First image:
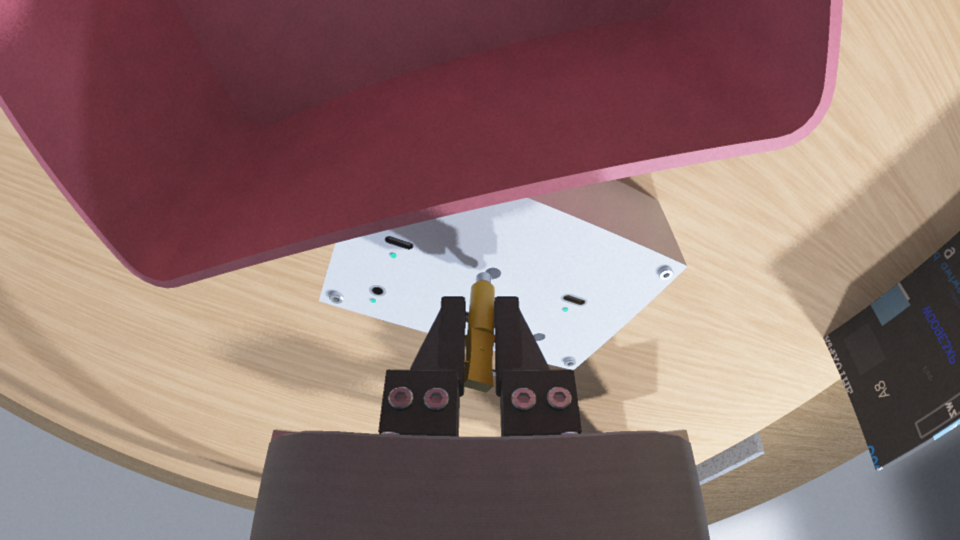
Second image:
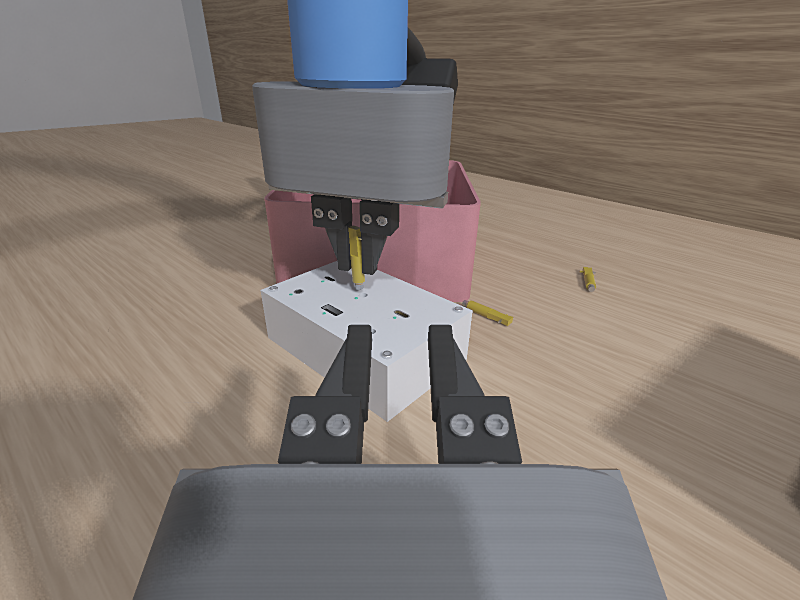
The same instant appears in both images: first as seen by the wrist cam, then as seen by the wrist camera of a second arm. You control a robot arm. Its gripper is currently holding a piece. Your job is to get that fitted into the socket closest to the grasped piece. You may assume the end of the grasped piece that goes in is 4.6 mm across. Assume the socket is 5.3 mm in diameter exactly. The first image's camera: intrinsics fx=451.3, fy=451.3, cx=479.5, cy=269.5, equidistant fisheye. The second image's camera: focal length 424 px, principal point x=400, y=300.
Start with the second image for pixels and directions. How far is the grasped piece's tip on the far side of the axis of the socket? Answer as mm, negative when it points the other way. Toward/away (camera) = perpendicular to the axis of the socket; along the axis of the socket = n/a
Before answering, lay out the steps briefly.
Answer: The second image: tip at x=359, y=288, socket at x=363, y=295
The first image: tip at x=483, y=277, socket at x=492, y=273
Let g be the gap along the axis, d the offset away from the second image's camera, and s the offset to the right in the second image
s ≈ -2.0 mm
In the second image it looks 4.1 mm out along the axis: 0.88 g + 0.48 d = 4.1
In the first image it looks 1.0 mm out along the axis: 0.73 g - 0.64 d - 0.24 s = 1.0
Solving: g = 3.1 mm, d = 2.8 mm
Final answer: 2.8

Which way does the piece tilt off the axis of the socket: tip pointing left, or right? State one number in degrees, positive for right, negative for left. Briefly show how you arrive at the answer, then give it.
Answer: Tip at x=359, y=288
30 mm back along its center line: x=355, y=239
If it were straight, that would be at x=357, y=240
The difference has a component of 2.3 px left
At about 1.83 px/mm, that's 2.3 / 1.83 = 1.3 mm
Its rear end leans asin(1.3 / 30) = 2° that way, so its tip points right
Final answer: 2

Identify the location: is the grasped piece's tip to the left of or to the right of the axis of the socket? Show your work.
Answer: Tip at x=359, y=288, socket at x=363, y=295
Gap along the axis ≈ 3.2 mm
Pushed straight in, it lands at x=359, y=293
Its miss has a component of 3.4 px left
Scale that way ≈ 1.71 px/mm
Offset = 3.4 / 1.71 = 2.0 mm
Final answer: Left

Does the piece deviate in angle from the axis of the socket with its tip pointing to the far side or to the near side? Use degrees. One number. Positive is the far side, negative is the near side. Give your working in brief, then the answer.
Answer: Tip at x=359, y=288
30 mm back along its center line: x=355, y=239
If it were straight, that would be at x=357, y=240
The difference has a component of 0.4 px to the far side
At about 0.67 px/mm, that's 0.4 / 0.67 = 0.6 mm
Its rear end leans asin(0.6 / 30) = 1° that way, so its tip points to the near side
Final answer: -1

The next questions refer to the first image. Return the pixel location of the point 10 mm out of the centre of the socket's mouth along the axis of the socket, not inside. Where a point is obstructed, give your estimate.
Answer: x=493, y=298

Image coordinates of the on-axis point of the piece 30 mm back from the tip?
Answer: x=478, y=362

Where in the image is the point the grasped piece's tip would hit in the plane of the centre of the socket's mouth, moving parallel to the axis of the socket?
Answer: x=483, y=269

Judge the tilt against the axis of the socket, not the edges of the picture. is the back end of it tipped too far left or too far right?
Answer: left
